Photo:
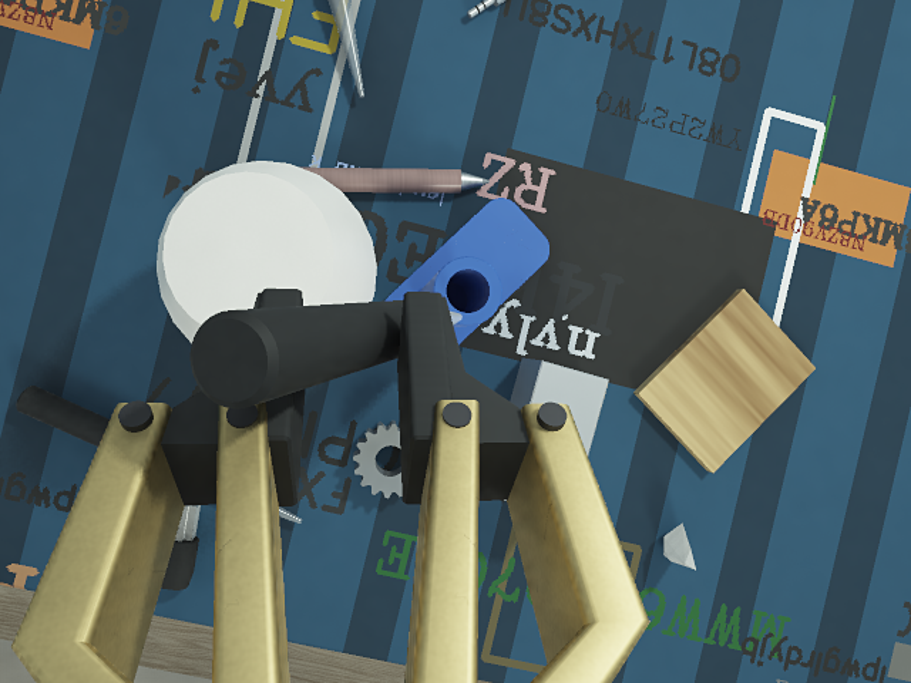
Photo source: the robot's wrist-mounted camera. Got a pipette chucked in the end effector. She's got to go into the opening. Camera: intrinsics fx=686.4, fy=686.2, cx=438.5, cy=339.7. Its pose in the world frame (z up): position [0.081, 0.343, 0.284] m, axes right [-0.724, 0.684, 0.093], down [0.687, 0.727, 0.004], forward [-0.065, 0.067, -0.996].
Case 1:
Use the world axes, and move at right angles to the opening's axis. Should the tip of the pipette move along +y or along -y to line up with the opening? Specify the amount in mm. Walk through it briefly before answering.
Move right ≈ 3.4 mm, along [-0.73, 0.69, 0.00]
Move down in the image ≈ -8.2 mm, along [0.69, 0.73, 0.00]
y: 3.4 × 0.69 + -8.2 × 0.73 = -3.6 mm
Answer: -y, 3.6 mm

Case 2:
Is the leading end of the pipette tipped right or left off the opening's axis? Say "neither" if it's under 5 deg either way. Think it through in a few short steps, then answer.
Leading end at (458, 317)
50 mm back along its center line: (412, 325)
If it were straight, that would be at (484, 310)
The difference has a component of 71.1 px left
At about 4.26 px/mm, that's 71.1 / 4.26 = 16.7 mm
Its tail end leans asin(16.7 / 50) = 20° that way, so its leading end points right
Answer: right

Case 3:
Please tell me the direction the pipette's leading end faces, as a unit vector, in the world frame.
[-0.29, 0.18, -0.94]

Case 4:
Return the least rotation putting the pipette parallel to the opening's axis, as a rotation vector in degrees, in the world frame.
[-10, -17, 0]

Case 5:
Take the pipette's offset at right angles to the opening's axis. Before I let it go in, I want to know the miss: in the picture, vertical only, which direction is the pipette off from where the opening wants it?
Down

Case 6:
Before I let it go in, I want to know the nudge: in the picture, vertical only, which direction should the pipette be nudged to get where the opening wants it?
Up

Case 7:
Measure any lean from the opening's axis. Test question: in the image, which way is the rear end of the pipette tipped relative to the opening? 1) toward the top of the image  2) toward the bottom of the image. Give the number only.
2

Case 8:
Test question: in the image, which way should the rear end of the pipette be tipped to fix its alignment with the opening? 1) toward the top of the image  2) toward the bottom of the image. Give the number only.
1

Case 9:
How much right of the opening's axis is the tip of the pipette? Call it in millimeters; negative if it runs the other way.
-3.4
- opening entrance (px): (468, 291)
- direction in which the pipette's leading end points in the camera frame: [0.24, -0.07, 0.97]
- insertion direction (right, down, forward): [-0.09, 0.00, 1.00]

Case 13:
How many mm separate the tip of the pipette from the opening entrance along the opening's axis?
Unclear from nearly end-on: roughly 0 to 12 mm. A side view would settle it.
